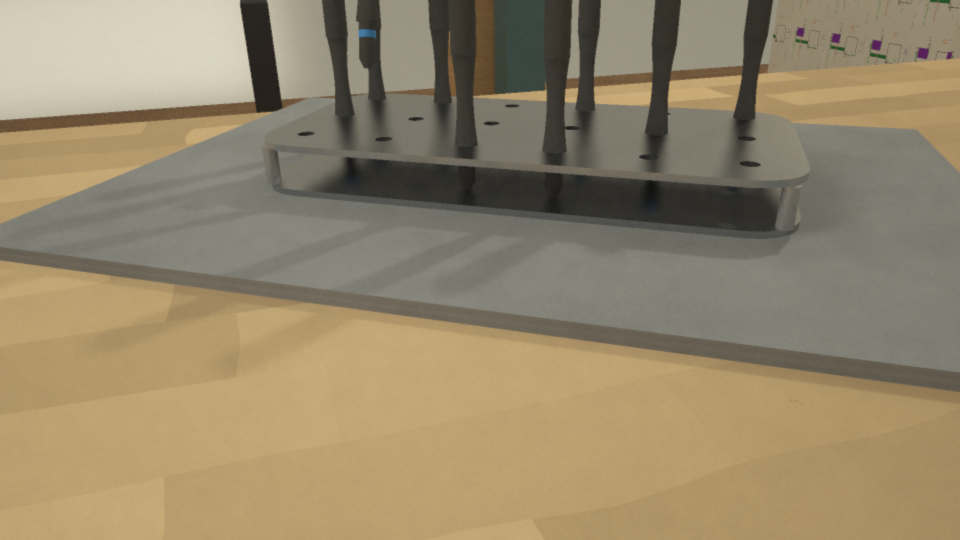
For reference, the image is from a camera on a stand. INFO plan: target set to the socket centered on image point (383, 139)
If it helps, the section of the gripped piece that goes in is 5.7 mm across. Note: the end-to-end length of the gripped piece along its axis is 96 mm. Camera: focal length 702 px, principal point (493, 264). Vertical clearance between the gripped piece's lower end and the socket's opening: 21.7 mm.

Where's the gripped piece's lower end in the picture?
(367, 68)

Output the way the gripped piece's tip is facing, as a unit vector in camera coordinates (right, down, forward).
[-0.02, 0.98, 0.19]

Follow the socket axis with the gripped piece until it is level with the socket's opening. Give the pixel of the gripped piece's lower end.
(373, 131)

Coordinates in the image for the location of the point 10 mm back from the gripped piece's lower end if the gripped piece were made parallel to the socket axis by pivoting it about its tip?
(365, 37)

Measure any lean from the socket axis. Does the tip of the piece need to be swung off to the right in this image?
Yes.

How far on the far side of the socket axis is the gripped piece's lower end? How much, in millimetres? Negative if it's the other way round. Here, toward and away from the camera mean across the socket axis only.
11.1

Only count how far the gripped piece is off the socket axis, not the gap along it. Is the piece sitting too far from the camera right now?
Yes

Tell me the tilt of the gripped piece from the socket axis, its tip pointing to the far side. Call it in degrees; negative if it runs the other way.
-14

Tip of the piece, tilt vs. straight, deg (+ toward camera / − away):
14°

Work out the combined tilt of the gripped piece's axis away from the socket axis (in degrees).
14
